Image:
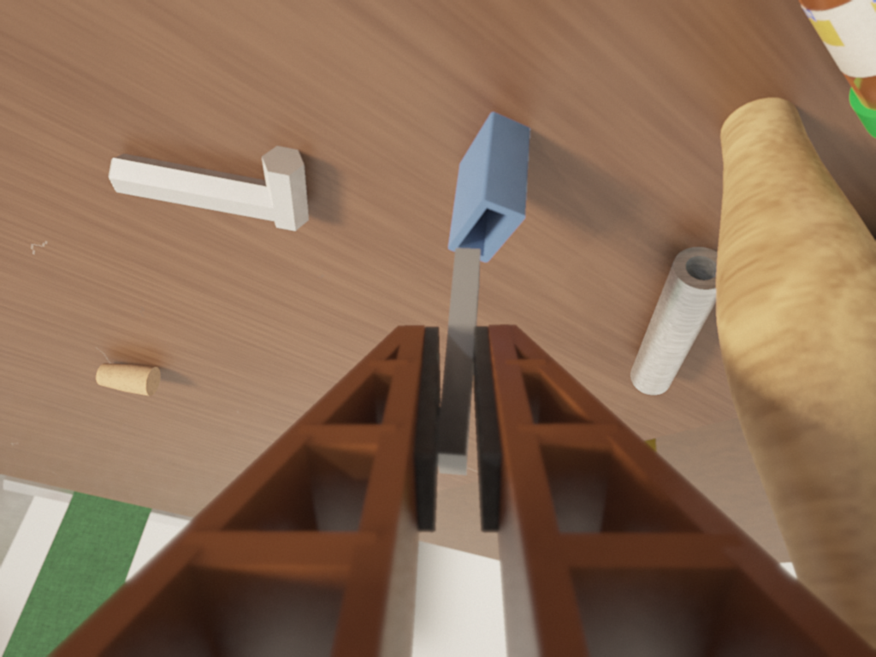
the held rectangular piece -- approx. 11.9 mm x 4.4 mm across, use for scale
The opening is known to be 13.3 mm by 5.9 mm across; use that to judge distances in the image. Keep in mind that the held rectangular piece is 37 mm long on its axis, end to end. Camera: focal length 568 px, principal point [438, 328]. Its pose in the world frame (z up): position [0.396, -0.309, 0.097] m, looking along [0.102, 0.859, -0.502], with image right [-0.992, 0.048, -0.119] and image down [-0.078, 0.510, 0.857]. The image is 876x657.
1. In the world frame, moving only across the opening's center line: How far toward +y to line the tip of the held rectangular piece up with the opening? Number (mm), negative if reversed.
0.5
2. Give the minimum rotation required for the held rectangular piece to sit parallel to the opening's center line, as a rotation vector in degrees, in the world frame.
[3, 1, 0]
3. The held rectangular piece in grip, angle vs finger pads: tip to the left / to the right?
right
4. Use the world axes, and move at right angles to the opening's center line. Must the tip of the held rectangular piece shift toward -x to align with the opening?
yes
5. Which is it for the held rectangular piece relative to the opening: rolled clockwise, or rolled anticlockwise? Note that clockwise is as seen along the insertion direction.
anticlockwise
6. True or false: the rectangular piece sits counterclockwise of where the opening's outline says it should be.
True.
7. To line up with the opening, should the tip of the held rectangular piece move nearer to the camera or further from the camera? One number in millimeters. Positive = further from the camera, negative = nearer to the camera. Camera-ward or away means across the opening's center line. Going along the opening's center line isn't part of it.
0.4
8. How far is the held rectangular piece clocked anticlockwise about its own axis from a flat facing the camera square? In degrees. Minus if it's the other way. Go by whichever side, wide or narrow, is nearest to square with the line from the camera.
3
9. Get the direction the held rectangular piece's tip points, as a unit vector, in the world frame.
[0.02, -0.05, -1.00]
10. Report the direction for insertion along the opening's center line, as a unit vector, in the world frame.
[0.00, 0.00, -1.00]
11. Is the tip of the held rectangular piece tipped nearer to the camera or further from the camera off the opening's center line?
nearer
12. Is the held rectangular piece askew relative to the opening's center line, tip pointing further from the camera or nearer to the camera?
nearer
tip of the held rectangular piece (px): [468, 267]
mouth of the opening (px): [485, 233]
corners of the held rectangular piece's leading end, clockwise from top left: [455, 248], [480, 249], [479, 285], [456, 283]
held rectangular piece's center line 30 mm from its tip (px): [455, 421]
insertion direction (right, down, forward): [0.12, -0.86, 0.50]
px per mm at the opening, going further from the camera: 3.4
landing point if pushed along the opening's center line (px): [472, 230]
